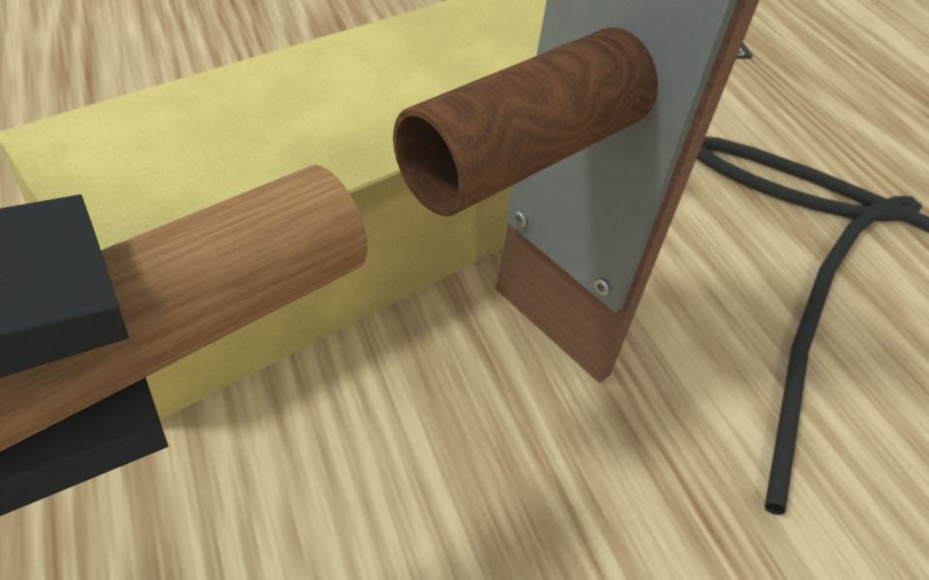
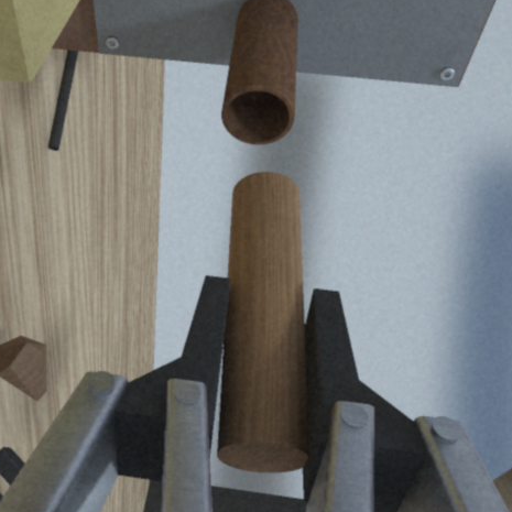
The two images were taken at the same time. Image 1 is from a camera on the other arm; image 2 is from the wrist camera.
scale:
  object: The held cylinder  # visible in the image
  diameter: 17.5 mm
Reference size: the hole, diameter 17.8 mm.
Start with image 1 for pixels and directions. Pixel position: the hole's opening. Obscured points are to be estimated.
(426, 164)
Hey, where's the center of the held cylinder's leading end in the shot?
(332, 218)
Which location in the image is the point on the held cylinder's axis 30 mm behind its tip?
(151, 301)
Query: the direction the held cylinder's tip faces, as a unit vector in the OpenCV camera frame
[0.73, -0.42, 0.54]
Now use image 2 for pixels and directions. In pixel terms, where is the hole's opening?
(257, 117)
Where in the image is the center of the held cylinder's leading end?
(265, 195)
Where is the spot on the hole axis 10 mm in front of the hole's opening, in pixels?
(255, 140)
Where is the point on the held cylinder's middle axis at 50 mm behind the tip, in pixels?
(263, 371)
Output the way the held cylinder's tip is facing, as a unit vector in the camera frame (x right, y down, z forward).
[0.08, -0.78, 0.62]
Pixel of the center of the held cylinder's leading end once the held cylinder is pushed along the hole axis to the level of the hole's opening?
(270, 136)
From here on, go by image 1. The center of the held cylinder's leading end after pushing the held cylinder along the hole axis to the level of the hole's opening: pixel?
(450, 163)
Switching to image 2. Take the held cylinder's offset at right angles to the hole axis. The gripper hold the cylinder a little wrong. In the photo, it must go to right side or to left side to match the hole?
Left side
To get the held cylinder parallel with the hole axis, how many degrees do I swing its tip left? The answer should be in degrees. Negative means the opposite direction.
-3
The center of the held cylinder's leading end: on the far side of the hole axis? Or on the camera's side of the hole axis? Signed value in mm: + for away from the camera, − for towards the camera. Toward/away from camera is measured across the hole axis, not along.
+6.5
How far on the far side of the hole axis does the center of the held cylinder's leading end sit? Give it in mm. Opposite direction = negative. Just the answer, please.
+6.5
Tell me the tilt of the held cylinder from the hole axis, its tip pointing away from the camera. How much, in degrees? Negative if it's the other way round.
-2
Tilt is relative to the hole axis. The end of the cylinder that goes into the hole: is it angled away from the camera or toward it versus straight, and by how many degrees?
Toward the camera, 2°
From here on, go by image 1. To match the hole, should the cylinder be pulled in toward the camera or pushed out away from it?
Pushed out
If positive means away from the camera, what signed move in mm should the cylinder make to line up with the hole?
+7.5 mm
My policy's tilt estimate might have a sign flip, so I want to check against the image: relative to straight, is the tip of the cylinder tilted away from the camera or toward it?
The tip is tilted away from the camera.
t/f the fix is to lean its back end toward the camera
false
